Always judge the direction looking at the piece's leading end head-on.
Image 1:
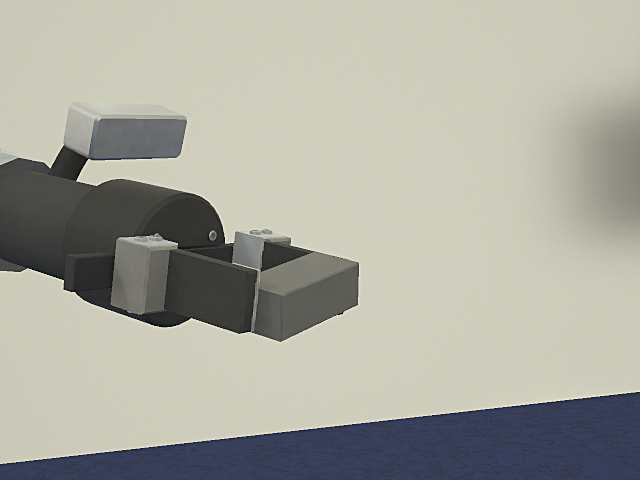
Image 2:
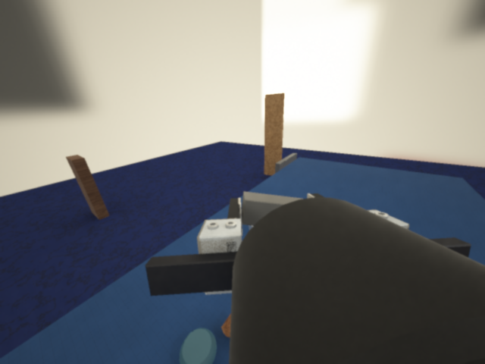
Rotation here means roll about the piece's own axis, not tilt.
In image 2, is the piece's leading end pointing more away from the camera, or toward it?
Away

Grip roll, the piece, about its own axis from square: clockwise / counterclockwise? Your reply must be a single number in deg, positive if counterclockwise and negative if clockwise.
10

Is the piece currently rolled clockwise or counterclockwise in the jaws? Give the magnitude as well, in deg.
Counterclockwise, 10 deg
